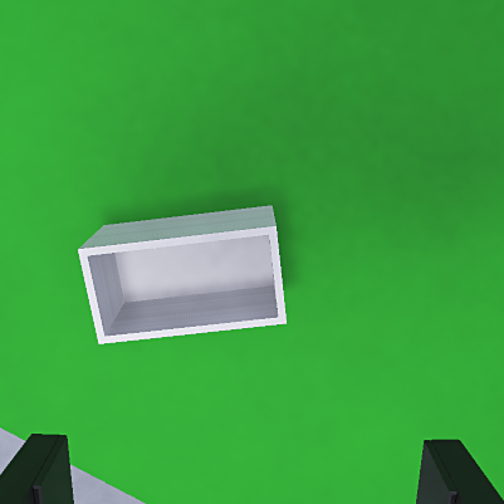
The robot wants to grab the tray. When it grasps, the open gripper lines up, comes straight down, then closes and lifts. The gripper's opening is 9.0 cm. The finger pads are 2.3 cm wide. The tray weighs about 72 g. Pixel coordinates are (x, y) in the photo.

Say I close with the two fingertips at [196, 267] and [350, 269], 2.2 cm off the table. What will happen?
It's held firmly, and lifts cleanly.
